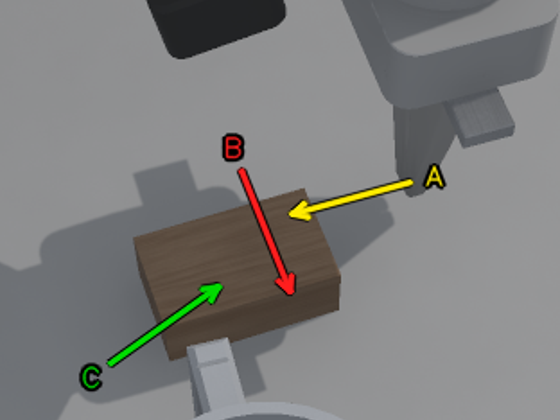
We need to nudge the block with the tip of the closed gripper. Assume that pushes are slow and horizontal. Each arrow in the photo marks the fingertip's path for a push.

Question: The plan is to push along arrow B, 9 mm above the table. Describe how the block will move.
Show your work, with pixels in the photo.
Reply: The push goes from (241, 170) to (290, 291).
In the photo, it goes mostly down.
The center of mass is at (237, 274).
The push's line passes right of the center of mass.
Pushing down, right of the center of mass, turns it clockwise.
Answer: It slides, and turns clockwise by about 50° (seen from above).
